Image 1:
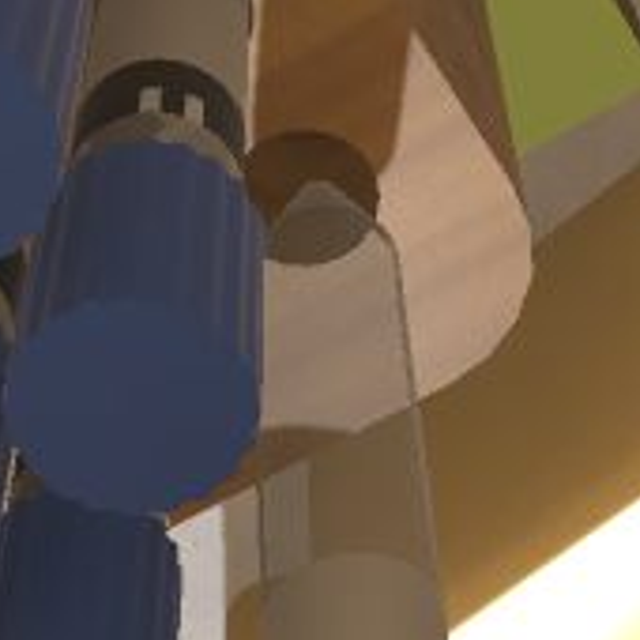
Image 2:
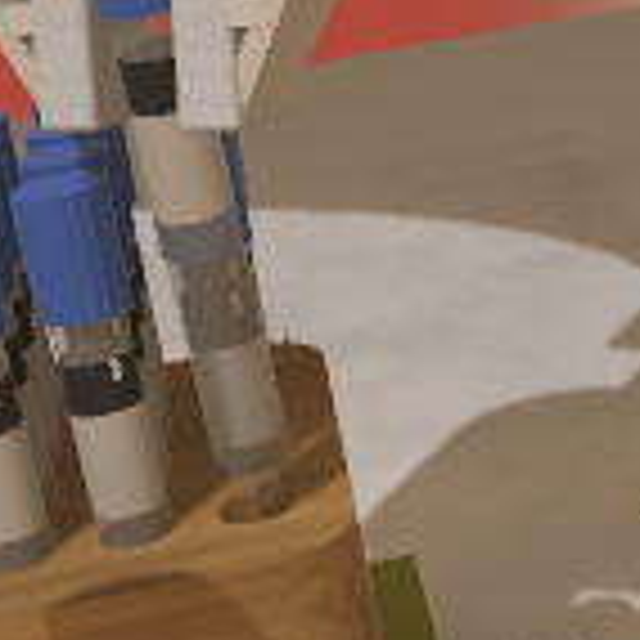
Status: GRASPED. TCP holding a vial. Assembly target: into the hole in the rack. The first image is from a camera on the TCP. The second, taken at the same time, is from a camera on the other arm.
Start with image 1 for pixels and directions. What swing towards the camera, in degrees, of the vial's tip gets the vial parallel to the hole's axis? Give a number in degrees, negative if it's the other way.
-5

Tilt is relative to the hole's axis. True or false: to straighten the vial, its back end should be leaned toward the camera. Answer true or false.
true

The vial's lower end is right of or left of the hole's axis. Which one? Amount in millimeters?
0.9 mm right

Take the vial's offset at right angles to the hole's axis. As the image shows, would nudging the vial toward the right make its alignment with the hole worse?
Yes

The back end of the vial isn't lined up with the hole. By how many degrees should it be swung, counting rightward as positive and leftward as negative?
-2°

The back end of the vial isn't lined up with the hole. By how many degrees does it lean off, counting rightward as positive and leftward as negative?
+2°

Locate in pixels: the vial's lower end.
[318, 195]

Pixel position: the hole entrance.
[303, 199]

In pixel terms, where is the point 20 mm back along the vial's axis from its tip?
[335, 398]

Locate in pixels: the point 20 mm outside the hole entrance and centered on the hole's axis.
[305, 373]

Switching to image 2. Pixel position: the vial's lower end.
[265, 503]

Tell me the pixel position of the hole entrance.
[256, 506]

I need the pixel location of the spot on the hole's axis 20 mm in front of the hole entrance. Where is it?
[222, 345]

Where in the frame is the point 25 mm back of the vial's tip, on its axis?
[217, 308]

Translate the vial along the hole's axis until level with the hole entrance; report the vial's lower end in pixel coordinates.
[265, 505]

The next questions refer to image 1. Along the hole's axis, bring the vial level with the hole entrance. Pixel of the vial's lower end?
[318, 193]

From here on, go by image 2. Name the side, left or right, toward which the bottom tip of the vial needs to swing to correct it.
left

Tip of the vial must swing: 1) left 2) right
1
